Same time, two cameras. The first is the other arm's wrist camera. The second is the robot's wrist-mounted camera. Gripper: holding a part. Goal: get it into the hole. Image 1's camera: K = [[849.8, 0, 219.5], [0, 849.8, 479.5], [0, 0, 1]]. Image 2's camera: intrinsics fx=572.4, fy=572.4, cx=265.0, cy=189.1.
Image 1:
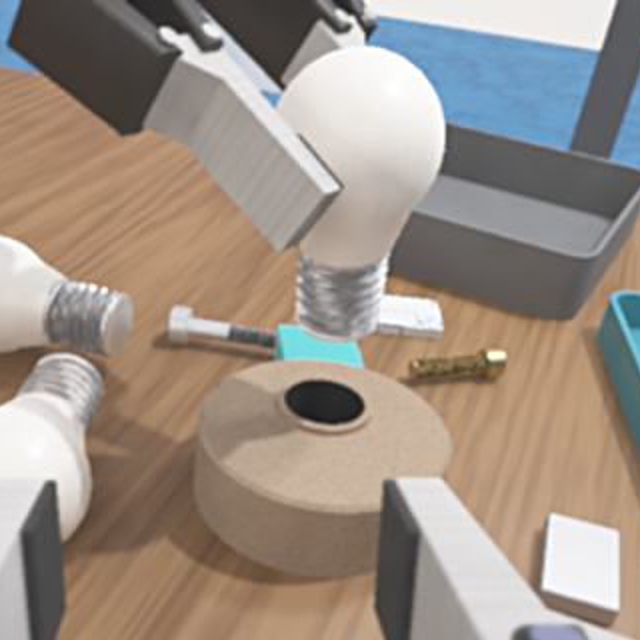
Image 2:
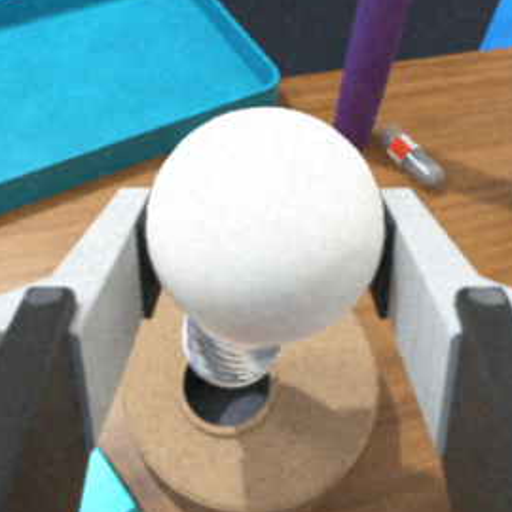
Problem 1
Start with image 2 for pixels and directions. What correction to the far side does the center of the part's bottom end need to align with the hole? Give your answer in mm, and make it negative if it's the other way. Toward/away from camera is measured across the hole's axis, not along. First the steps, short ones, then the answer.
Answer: Image 2: leading end at (230, 341), hole at (226, 381)
Image 1: leading end at (336, 320), hole at (324, 401)
Let g be the gap along the axis, d the offset away from image 2's camera, and s the offset to the right in image 2
s ≈ 0.8 mm
In image 2 it looks 10.0 mm out along the axis: 0.34 g + 0.94 d - 0.01 s = 10.0
In image 1 it looks 24.9 mm out along the axis: 0.83 g - 0.25 d - 0.49 s = 24.9
Solving: g = 30.4 mm, d = -0.3 mm
Answer: 0.3

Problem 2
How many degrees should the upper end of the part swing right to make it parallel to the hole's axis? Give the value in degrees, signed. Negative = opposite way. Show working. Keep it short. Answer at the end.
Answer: Leading end at (230, 341)
50 mm back along its center line: (261, 238)
If it were straight, that would be at (233, 236)
The difference has a component of 28.6 px right
At about 5.03 px/mm, that's 28.6 / 5.03 = 5.7 mm
Its upper end leans asin(5.7 / 50) = 7° that way, so its leading end points left
Answer: -7

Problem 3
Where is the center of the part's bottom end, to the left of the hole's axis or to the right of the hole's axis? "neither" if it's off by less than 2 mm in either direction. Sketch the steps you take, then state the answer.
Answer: Leading end at (230, 341), hole at (226, 381)
Gap along the axis ≈ 30.2 mm
Pushed straight in, it lands at (229, 382)
Its miss has a component of 2.7 px right
Scale that way ≈ 3.26 px/mm
Offset = 2.7 / 3.26 = 0.8 mm
Answer: neither
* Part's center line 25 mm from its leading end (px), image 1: (344, 246)
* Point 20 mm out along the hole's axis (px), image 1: (333, 348)
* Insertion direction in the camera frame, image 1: [-0.06, 0.77, 0.64]
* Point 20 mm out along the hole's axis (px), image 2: (227, 355)
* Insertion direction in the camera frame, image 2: [-0.06, 0.62, 0.78]
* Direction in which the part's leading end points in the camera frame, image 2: [-0.17, 0.62, 0.77]
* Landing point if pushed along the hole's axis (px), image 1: (322, 402)
